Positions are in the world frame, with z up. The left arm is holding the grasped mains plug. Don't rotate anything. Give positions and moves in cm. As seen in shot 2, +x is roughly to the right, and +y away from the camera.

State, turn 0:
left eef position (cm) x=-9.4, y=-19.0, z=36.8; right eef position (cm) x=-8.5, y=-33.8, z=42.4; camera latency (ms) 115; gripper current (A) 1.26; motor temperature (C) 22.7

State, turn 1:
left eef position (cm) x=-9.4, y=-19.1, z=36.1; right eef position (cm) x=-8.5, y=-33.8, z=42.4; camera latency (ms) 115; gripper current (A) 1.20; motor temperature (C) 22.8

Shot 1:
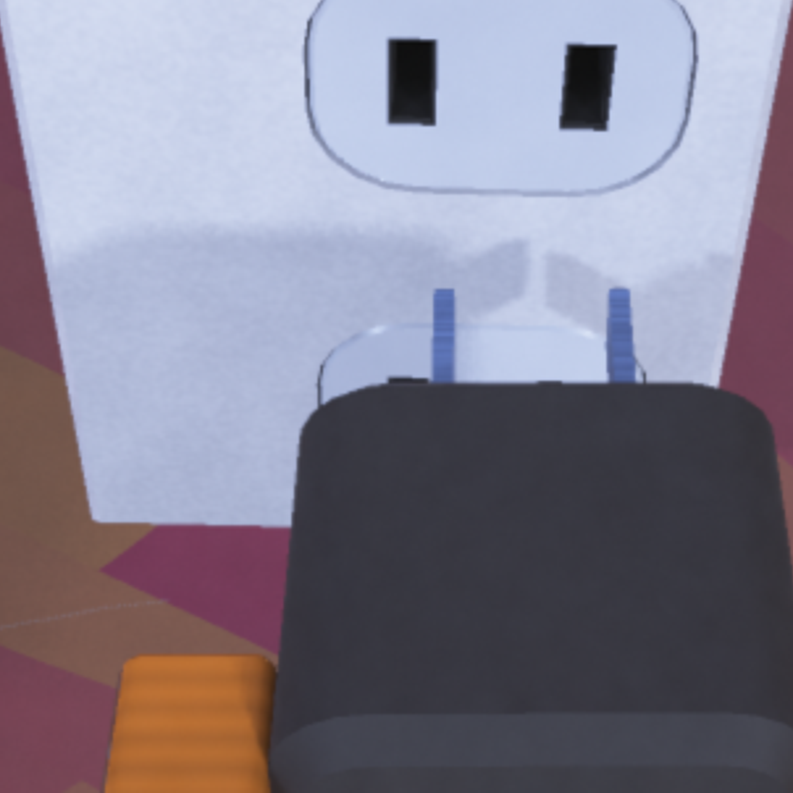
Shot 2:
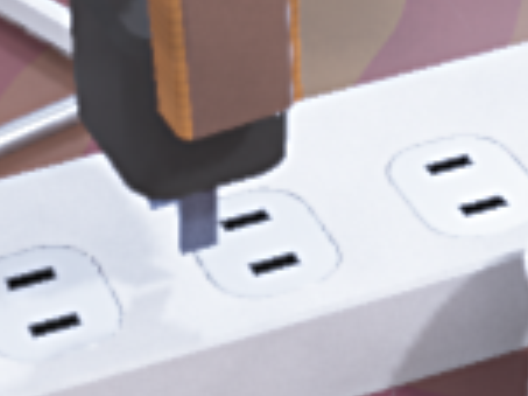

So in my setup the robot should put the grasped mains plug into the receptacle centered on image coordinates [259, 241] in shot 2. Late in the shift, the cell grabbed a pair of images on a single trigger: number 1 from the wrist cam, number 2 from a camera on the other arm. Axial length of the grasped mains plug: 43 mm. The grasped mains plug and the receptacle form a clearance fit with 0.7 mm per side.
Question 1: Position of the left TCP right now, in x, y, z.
x=-9.4, y=-19.1, z=36.1
